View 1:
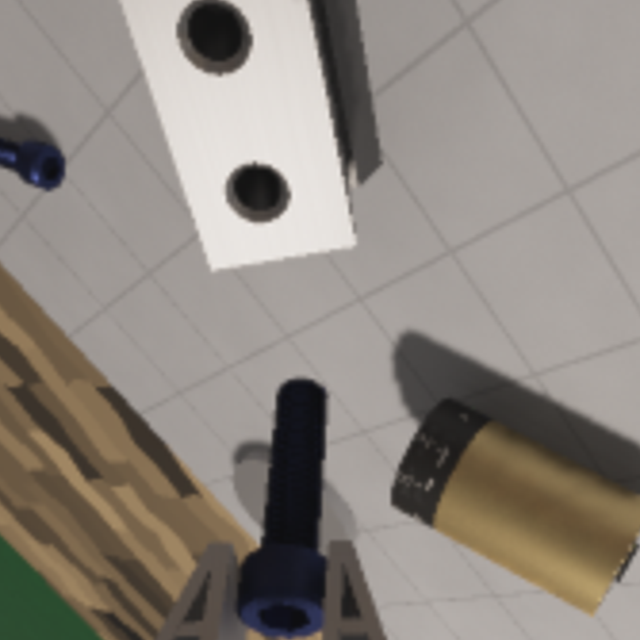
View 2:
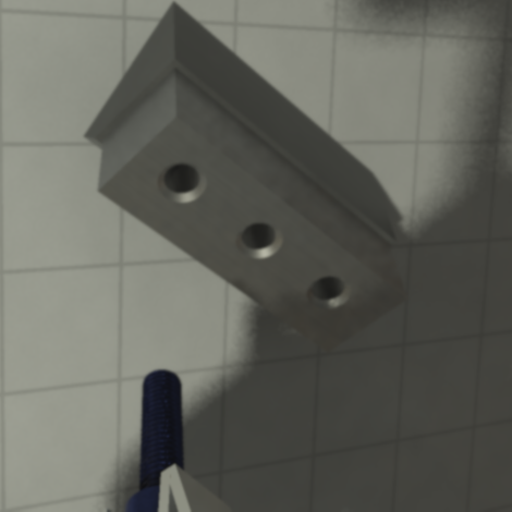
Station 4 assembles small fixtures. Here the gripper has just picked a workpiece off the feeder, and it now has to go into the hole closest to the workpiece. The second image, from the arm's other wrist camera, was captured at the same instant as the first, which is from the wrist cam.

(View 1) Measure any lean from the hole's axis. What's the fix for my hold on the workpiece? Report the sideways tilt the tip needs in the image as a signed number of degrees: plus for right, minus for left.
-5°
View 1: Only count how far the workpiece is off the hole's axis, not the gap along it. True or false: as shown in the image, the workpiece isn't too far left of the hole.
True
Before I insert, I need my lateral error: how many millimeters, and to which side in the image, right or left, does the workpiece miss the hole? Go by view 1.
7.2 mm, right
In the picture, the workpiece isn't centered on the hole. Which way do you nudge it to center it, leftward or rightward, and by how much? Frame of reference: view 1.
Leftward, 7.2 mm
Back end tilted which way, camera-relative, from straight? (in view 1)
Away from the camera.
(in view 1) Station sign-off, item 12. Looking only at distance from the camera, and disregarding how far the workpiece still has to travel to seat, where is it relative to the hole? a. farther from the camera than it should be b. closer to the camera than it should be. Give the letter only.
b
